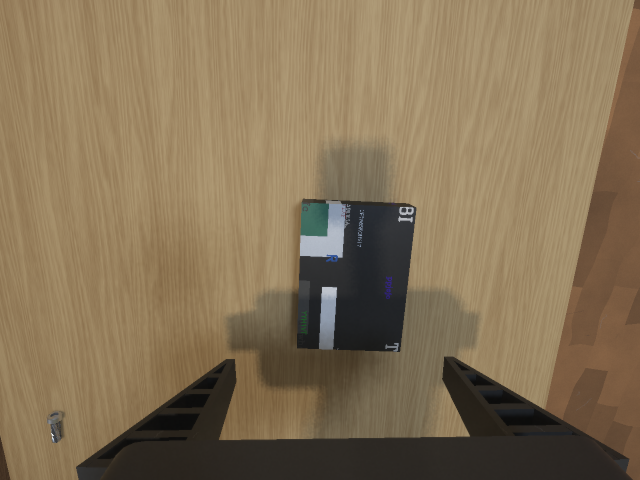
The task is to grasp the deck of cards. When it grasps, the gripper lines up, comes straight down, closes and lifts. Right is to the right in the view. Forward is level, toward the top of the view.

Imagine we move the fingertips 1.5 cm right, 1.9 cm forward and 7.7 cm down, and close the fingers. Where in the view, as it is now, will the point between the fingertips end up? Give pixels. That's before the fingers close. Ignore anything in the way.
[354, 272]

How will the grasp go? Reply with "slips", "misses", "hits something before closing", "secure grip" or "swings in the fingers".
secure grip
